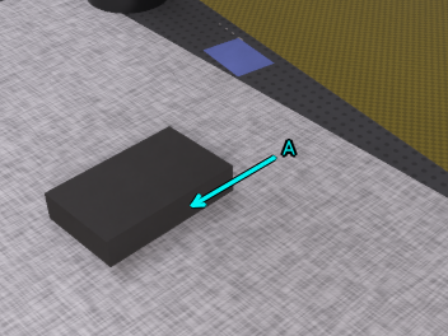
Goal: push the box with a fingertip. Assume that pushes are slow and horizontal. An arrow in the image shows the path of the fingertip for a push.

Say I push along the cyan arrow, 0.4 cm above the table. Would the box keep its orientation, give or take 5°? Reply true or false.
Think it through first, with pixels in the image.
The push goes from [274, 157] to [192, 205].
In the image, it goes mostly left.
The center of mass is at [142, 191]. Projected to the push's height, it's at [143, 199].
The push's line passes below the center of mass.
Pushing left, below the center of mass, turns it clockwise.
Answer: false
